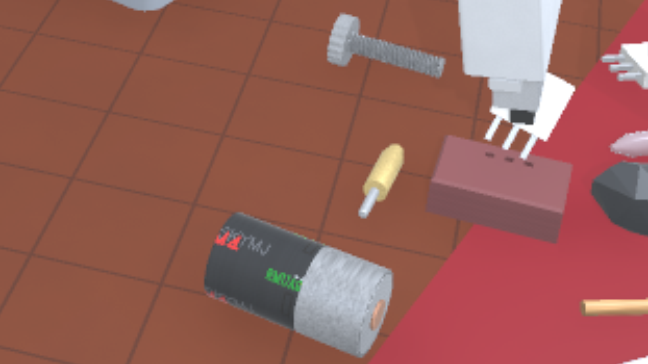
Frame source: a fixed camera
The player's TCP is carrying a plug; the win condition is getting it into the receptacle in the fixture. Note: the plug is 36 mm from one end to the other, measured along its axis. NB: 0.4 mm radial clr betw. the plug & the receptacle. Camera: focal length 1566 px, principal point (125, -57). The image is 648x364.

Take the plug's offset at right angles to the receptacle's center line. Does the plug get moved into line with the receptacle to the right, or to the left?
right

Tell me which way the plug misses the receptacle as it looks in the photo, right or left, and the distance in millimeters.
Left, 2.5 millimeters

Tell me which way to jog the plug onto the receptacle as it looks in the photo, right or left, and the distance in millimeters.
Right, 2.5 millimeters

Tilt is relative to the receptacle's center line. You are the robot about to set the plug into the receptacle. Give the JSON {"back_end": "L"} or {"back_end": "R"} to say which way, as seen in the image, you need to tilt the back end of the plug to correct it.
{"back_end": "L"}

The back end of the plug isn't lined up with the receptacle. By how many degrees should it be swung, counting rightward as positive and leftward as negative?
-17°

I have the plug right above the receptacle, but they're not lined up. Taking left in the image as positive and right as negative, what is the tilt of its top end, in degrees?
-17°

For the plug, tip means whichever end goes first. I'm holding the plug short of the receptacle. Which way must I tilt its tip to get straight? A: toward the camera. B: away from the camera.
B

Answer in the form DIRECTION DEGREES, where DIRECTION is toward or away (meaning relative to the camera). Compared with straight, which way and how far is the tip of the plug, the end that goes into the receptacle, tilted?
toward 24

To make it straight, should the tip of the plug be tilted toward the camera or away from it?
The tip should be tilted 24° away from the camera.
